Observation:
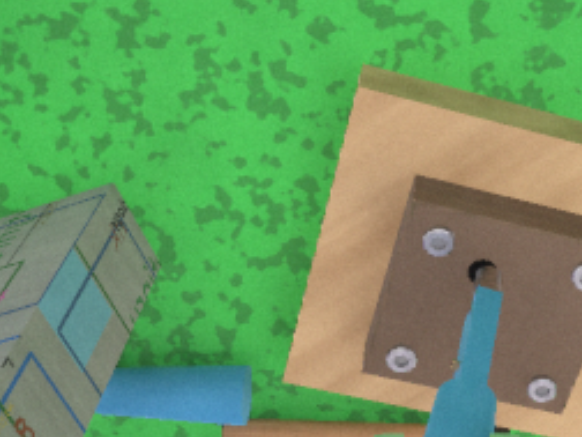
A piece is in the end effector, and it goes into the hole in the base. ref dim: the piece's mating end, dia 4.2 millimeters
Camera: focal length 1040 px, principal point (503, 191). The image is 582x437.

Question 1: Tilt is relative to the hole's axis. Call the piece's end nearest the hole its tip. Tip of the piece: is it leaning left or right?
Right.
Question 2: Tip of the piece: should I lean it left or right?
Left.
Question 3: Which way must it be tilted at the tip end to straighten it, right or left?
left
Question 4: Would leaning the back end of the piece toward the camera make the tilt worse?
No
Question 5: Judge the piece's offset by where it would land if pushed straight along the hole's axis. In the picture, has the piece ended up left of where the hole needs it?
No
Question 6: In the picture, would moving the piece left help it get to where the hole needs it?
Yes
